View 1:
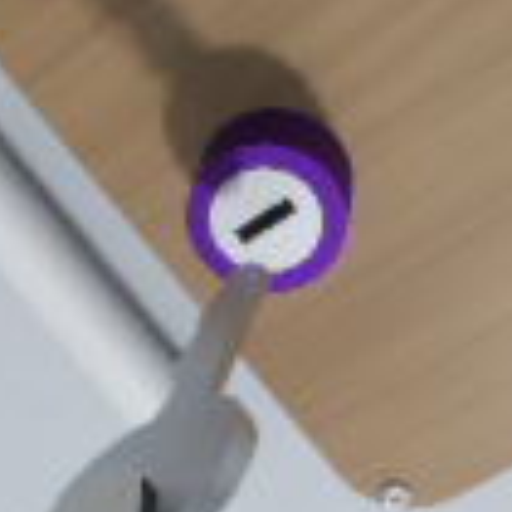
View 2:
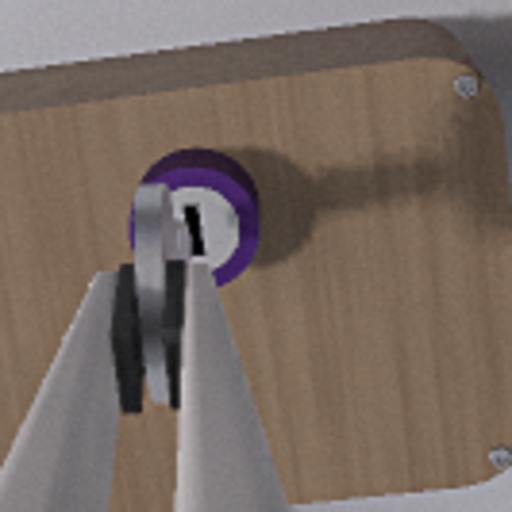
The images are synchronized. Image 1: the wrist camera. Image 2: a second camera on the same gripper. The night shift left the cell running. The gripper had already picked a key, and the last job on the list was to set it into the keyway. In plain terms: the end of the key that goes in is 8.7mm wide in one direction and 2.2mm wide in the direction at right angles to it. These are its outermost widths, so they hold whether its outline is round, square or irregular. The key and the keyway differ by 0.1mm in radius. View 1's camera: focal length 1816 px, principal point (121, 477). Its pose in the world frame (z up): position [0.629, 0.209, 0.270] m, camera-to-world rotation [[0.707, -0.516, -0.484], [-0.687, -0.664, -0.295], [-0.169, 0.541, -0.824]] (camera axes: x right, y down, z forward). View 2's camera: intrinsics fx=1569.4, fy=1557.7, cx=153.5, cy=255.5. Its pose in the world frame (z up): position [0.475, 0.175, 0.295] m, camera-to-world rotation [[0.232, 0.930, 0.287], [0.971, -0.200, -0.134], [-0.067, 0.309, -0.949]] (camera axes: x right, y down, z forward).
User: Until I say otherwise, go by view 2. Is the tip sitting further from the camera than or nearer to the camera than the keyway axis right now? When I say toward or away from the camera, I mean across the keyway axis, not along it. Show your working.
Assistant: View 2: tip at (182, 234), keyway at (194, 230)
View 1: tip at (245, 272), keyway at (265, 220)
Let g be the gap along the axis, d the offset away from view 2's camera, and s the offset to the right in view 2
s ≈ -1.7 mm
In view 2 it looks 0.9 mm out along the axis: 0.3 g + 0.95 d + 0.01 s = 0.9
In view 1 it looks 6.8 mm out along the axis: 0.43 g - 0.49 d - 0.76 s = 6.8
Solving: g = 10.2 mm, d = -2.3 mm
=> Nearer

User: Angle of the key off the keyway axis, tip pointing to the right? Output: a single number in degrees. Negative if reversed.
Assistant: +2

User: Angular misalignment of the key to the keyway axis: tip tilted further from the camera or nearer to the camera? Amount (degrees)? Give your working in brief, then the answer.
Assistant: Tip at (182, 234)
50 mm back along its center line: (159, 296)
If it were straight, that would be at (162, 352)
The difference has a component of 52.6 px nearer to the camera
At about 7.49 px/mm, that's 52.6 / 7.49 = 7.0 mm
Its rear end leans asin(7.0 / 50) = 8° that way, so its tip points further from the camera
=> 8° further
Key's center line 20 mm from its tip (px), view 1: (206, 357)
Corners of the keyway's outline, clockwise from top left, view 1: (232, 231), (287, 195), (299, 210), (244, 245)
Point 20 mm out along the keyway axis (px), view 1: (248, 290)
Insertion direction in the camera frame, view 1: [0.17, -0.54, 0.82]
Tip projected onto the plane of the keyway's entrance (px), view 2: (185, 215)
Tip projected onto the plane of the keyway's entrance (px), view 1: (254, 237)

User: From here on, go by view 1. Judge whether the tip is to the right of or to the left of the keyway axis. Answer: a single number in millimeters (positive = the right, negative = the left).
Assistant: -0.9

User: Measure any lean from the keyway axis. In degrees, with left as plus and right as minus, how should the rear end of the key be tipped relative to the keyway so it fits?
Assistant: -6°

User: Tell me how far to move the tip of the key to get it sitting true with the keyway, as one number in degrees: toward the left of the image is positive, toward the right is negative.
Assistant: 6°
